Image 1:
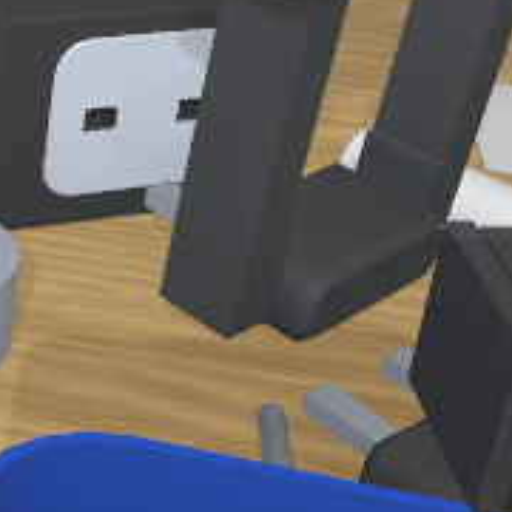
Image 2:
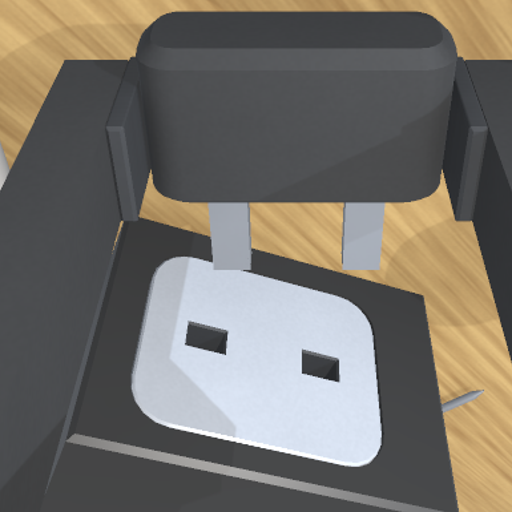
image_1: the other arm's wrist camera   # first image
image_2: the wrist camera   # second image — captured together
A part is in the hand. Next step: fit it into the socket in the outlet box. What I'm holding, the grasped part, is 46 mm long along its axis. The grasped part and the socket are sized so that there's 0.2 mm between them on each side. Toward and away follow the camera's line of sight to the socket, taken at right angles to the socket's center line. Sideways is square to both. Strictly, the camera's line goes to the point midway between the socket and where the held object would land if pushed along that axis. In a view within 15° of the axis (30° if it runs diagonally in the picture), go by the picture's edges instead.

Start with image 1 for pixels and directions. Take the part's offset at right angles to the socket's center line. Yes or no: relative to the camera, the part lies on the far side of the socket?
Yes
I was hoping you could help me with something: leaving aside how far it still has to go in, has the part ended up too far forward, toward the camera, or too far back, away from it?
back
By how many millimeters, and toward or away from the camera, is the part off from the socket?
4.2 mm away from the camera.
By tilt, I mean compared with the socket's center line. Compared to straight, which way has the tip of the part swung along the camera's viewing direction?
Toward the camera
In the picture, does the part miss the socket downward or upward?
It misses downward in the picture.
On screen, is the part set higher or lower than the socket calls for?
lower
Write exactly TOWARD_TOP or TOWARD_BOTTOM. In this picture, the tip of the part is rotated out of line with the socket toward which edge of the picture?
TOWARD_BOTTOM
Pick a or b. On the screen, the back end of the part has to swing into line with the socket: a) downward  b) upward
a
